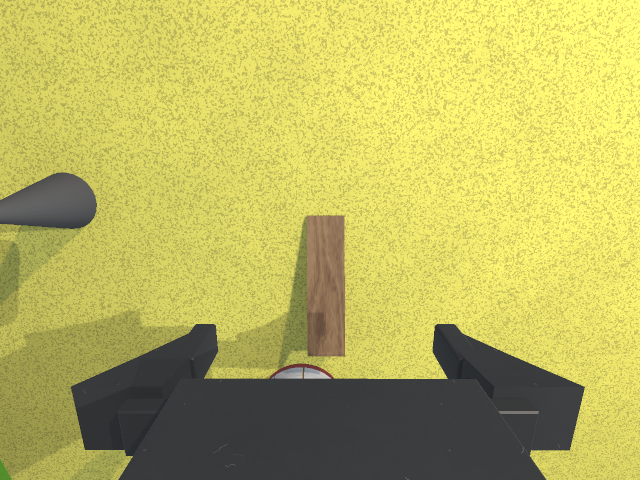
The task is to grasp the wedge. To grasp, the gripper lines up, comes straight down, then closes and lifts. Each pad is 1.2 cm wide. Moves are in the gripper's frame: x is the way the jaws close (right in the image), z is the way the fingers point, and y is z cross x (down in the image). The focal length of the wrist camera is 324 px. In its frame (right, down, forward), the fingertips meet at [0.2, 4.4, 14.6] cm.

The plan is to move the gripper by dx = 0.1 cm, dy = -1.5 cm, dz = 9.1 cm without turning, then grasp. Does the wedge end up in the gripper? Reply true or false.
true

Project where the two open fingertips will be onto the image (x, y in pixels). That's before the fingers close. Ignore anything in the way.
[256, 250] and [392, 250]

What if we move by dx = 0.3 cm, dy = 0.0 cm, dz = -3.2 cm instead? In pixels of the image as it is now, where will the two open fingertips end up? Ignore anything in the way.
[197, 388] and [472, 388]

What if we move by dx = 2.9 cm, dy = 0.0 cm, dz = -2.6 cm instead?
[273, 376] and [534, 376]

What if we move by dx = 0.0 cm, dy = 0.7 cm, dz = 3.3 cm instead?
[236, 316] and [411, 316]

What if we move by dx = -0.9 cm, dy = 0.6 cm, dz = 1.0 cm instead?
[205, 338] and [406, 338]
